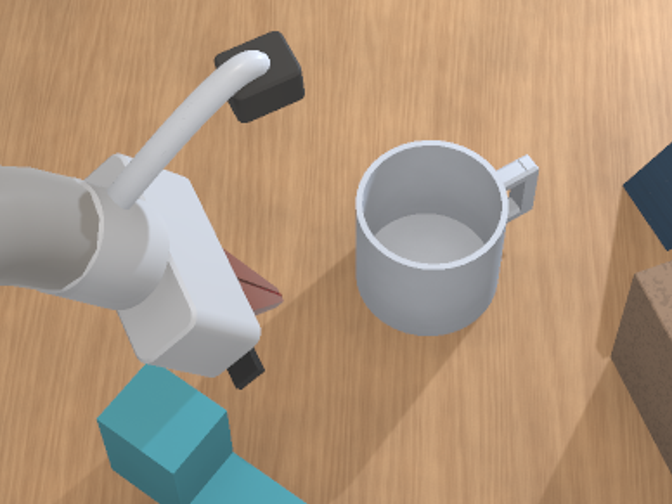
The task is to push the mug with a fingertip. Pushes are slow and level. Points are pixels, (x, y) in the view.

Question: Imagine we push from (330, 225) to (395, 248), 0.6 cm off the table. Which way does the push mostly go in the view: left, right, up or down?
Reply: right

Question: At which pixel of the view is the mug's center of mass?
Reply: (437, 240)

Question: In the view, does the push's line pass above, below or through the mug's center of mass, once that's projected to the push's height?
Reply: Through it

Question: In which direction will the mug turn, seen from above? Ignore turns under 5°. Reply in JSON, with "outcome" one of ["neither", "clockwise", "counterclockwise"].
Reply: {"outcome": "neither"}
